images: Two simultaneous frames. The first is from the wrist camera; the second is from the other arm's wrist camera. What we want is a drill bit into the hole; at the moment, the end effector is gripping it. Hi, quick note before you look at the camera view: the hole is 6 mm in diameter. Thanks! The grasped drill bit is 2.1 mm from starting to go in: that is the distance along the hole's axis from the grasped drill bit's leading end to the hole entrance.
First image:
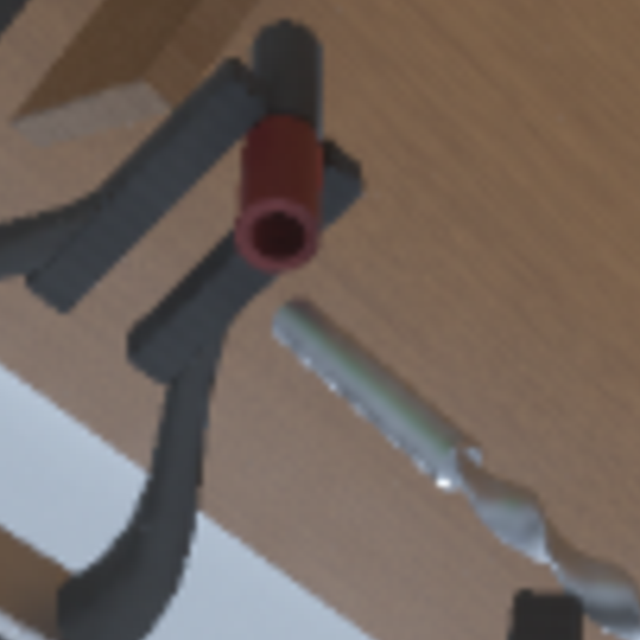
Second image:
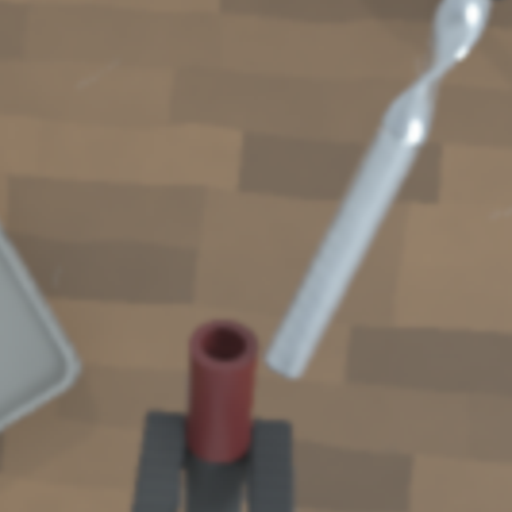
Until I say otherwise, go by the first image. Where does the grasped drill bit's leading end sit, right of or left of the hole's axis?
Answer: Right

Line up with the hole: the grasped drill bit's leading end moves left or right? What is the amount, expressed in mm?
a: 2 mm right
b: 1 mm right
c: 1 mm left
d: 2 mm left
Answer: d

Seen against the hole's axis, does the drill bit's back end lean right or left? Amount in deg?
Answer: Right, 32°

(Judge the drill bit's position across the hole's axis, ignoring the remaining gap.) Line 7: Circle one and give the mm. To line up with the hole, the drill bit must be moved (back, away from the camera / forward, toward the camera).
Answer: Forward, toward the camera, 9 mm
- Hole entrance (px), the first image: (278, 236)
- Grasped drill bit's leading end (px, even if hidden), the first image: (291, 317)
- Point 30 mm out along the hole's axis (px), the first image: (269, 413)
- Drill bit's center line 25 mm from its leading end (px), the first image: (426, 434)
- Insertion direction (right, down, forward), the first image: [-0.12, -0.55, 0.82]
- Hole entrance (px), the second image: (223, 344)
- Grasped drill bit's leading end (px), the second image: (280, 368)
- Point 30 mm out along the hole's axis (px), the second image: (236, 151)
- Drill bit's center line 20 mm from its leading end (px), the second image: (355, 222)
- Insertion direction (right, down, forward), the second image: [-0.01, 0.76, 0.65]
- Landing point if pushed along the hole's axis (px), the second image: (279, 380)
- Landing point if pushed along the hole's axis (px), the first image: (292, 306)

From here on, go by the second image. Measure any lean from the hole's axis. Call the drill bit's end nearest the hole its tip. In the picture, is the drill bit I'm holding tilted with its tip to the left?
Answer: Yes
